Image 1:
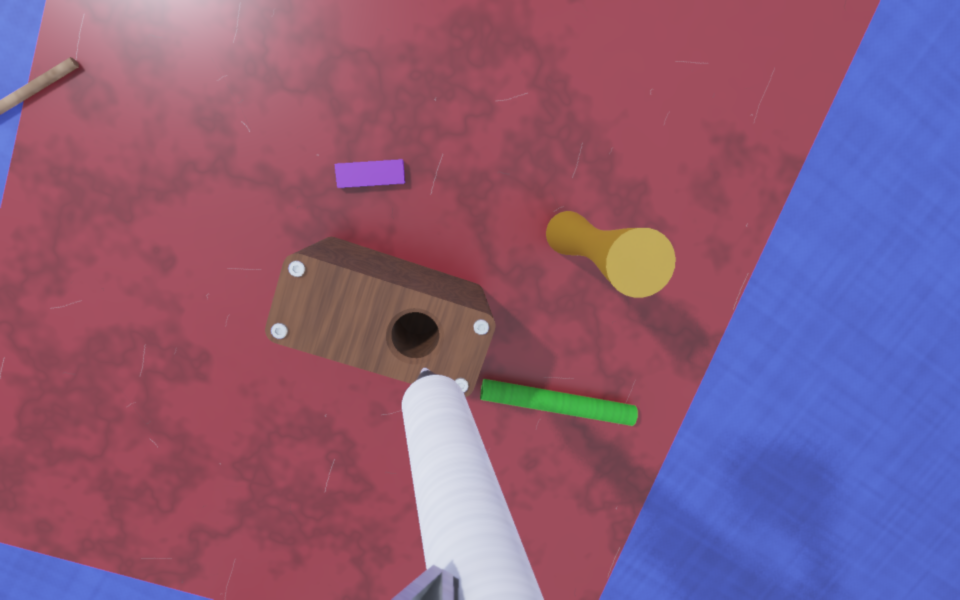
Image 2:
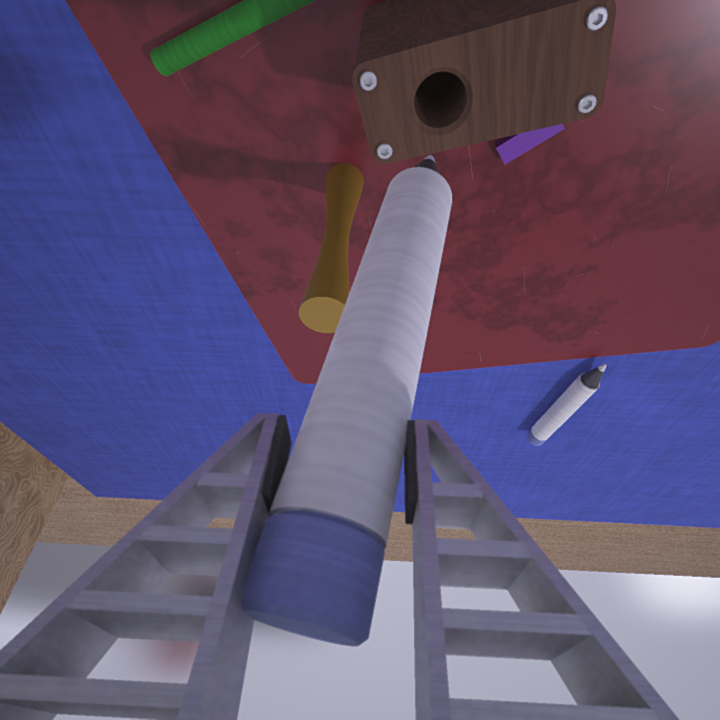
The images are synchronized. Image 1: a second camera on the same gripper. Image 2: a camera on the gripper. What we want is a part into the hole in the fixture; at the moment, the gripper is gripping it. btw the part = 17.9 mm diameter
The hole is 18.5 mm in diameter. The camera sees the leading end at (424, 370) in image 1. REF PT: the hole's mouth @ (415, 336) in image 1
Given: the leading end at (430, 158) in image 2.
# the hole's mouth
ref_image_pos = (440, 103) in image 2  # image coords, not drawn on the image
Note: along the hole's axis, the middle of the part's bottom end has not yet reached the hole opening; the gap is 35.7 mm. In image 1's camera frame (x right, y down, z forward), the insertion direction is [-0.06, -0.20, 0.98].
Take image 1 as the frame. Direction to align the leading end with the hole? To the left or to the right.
left
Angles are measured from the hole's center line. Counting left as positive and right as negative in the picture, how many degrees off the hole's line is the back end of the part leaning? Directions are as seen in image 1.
-9°
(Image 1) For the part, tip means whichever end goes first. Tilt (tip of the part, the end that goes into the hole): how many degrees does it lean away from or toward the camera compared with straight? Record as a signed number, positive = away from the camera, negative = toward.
-4°
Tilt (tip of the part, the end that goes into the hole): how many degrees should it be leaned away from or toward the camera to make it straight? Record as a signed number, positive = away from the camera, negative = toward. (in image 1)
4°
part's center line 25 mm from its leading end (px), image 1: (434, 407)
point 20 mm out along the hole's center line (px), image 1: (412, 352)
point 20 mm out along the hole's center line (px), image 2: (443, 129)
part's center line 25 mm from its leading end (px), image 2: (417, 202)
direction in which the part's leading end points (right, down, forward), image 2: [0.22, -0.76, 0.61]
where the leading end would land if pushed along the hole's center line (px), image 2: (426, 107)
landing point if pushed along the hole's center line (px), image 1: (427, 340)
